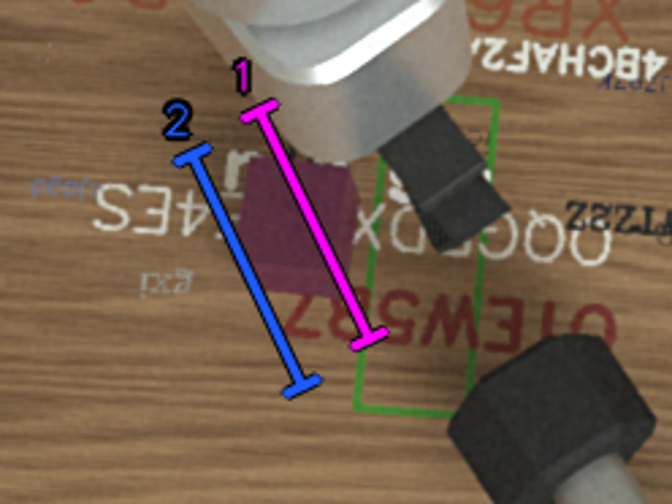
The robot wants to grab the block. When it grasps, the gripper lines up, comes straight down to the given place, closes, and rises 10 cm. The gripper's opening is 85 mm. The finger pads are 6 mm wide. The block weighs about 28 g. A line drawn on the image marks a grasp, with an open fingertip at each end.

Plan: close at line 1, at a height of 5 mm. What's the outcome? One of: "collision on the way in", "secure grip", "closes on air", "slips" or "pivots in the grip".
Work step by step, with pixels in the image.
Open fingertips: (259, 111) and (369, 338)
Way in: clear.
The fingers overlap it by 23 mm from their tips.
Width at the pads: 41 mm
Once gripped, the pads press on it about 15° from head-on.
Weight: about 28 g
Center of mass: (297, 228), 7 mm horizontally from the middle of where it's gripped
The pads can hold that.
Answer: secure grip
